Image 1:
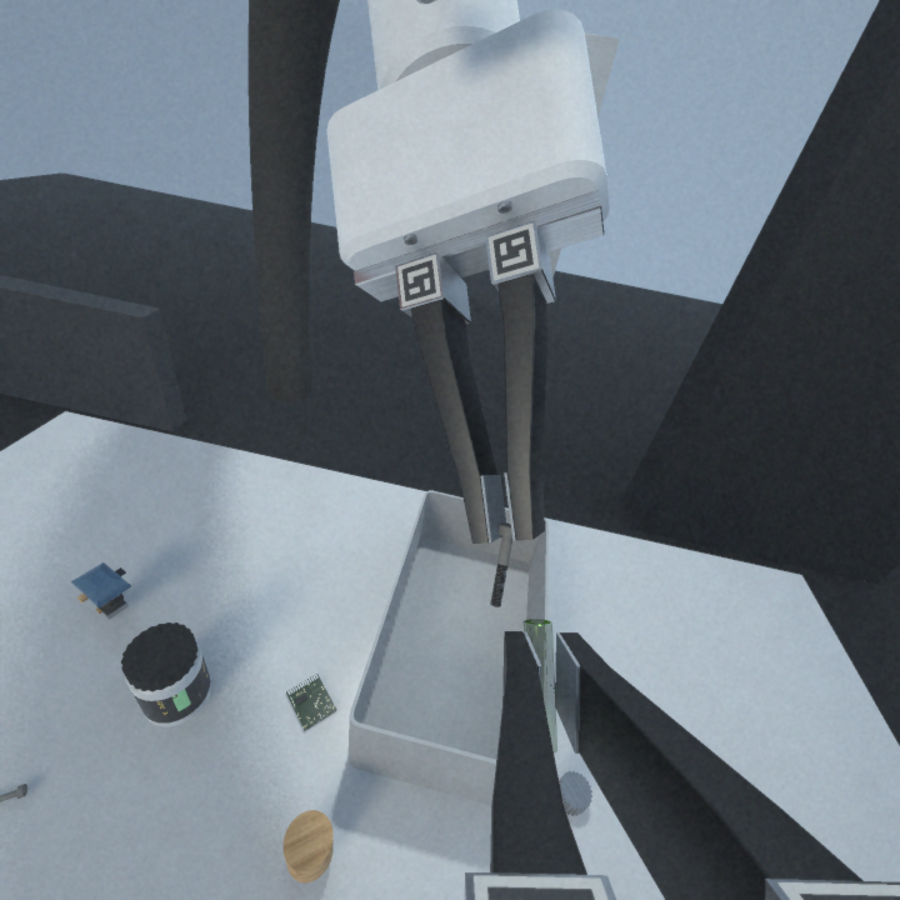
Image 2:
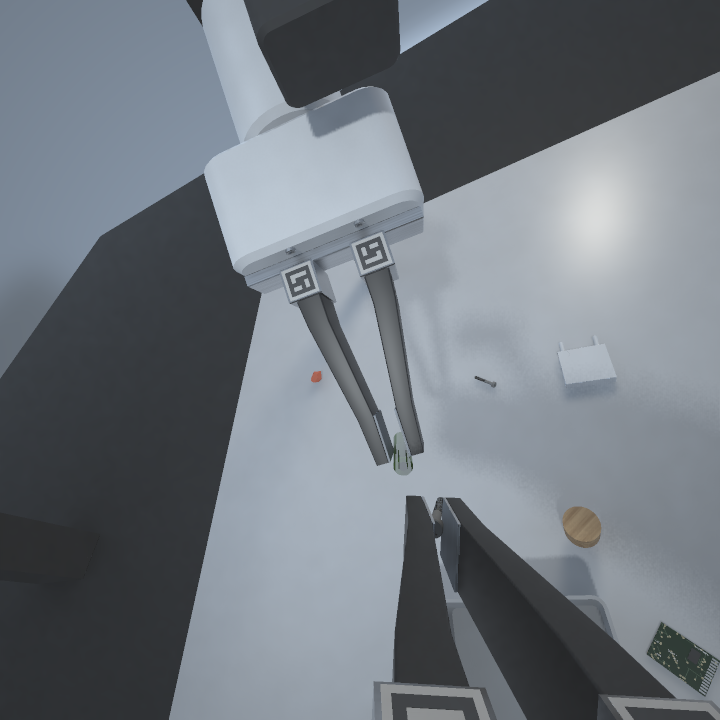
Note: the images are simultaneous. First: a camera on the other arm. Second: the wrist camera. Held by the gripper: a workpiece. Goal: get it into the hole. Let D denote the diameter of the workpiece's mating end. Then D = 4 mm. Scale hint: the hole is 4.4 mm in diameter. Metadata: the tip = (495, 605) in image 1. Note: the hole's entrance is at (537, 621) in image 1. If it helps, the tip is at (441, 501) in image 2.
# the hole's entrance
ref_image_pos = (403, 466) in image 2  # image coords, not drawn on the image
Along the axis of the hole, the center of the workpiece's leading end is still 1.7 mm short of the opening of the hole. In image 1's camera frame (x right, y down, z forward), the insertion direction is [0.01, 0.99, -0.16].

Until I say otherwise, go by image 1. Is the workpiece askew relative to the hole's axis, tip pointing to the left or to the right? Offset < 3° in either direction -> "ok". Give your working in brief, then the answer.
Tip at (495, 605)
20 mm back along its center line: (505, 550)
If it were straight, that would be at (494, 547)
The difference has a component of 11.3 px to the right
At about 2.82 px/mm, that's 11.3 / 2.82 = 4.0 mm
Its back end leans asin(4.0 / 20) = 12° that way, so its tip points to the left
Answer: Left
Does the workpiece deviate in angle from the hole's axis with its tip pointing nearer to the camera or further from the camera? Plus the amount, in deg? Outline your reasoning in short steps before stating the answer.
If it were straight, the workpiece would be seen about 81° from end-on
It's seen about 71° from end-on
Its back end leans 81 - 71 = 10° nearer to the camera, so its tip points further from the camera
Answer: 10° further
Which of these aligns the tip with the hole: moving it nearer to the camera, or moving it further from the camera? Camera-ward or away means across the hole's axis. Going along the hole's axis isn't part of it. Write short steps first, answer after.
Image 1: tip at (495, 605), hole at (537, 621)
Image 2: tip at (441, 501), hole at (403, 466)
Let g be the gap along the axis, d the offset away from image 1's camera, and s the offset to the right in image 1
s ≈ -13.7 mm
In image 1 it looks 5.0 mm out along the axis: 0.98 g + 0.19 d + 0.01 s = 5.0
In image 2 it looks 15.4 mm out along the axis: 0.39 g + 0.91 d + 0.12 s = 15.4
Solving: g = 1.8 mm, d = 18.0 mm
Answer: Nearer
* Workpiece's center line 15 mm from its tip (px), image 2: (437, 514)
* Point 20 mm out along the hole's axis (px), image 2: (404, 487)
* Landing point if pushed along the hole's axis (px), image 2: (440, 499)
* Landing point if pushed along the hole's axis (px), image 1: (495, 610)
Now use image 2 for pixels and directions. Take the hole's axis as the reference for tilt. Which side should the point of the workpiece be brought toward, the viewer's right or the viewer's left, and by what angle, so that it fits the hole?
The viewer's left, 12°
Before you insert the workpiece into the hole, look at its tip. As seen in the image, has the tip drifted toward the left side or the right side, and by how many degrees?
The right side, 12 degrees
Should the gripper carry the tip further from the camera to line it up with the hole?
No
